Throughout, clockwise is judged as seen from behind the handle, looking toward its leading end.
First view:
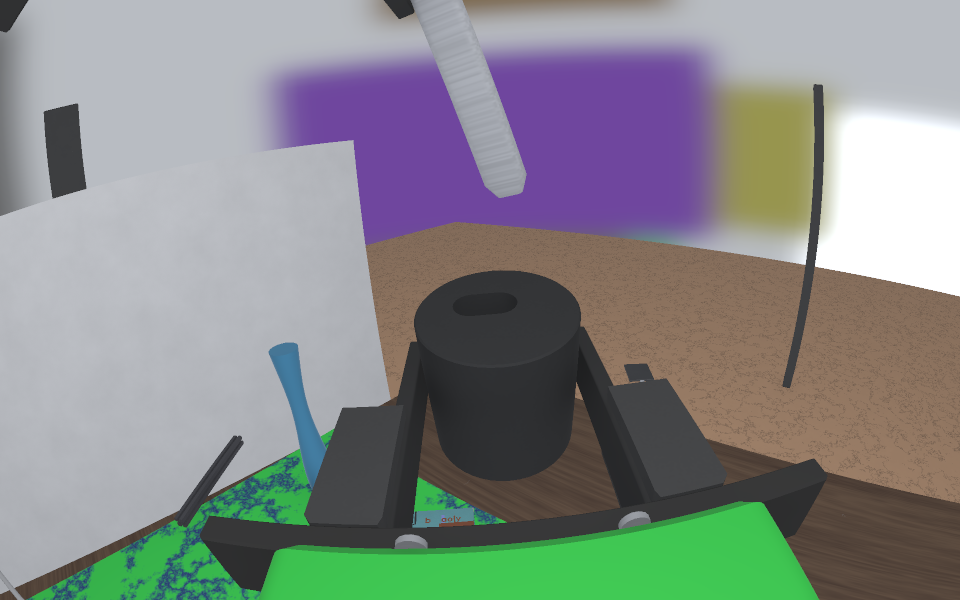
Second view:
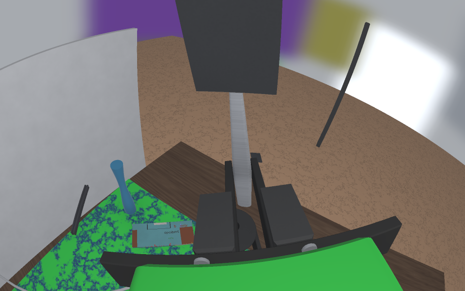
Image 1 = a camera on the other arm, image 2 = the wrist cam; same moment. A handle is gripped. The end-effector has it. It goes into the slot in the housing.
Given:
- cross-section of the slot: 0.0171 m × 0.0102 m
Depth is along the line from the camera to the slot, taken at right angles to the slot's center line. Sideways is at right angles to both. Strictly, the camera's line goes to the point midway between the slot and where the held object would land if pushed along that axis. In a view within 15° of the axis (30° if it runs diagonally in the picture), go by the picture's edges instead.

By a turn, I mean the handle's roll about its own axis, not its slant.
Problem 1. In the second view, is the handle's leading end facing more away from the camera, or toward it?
away

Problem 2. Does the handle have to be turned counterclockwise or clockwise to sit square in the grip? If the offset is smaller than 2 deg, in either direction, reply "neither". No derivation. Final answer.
counterclockwise
